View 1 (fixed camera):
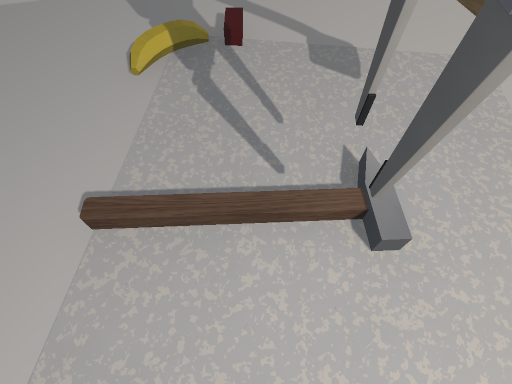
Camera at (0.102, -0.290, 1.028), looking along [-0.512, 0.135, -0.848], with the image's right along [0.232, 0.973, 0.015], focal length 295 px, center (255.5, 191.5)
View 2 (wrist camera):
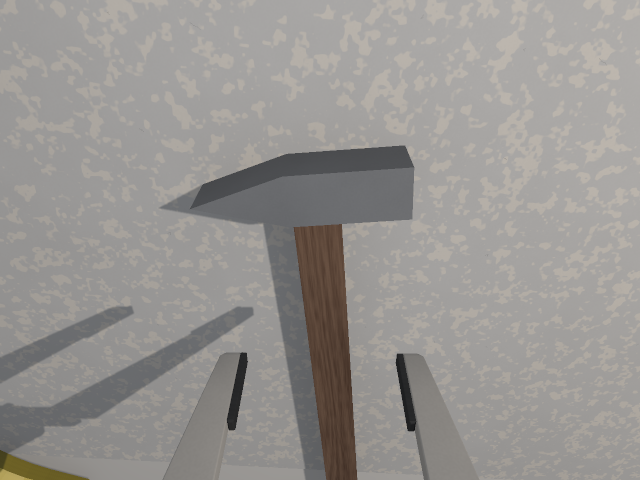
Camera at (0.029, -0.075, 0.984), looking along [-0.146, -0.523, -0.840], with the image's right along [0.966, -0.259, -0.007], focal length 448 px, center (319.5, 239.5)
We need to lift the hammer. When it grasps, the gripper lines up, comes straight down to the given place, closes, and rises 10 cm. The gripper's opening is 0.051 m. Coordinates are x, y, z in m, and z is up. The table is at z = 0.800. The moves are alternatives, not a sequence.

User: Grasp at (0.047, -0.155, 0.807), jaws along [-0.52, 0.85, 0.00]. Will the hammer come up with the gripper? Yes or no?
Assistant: No

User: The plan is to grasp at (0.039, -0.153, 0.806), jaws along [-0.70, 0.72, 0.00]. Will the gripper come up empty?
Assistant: Yes.

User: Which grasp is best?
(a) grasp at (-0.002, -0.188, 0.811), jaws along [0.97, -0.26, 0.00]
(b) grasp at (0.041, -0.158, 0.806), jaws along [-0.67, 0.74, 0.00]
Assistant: (a)
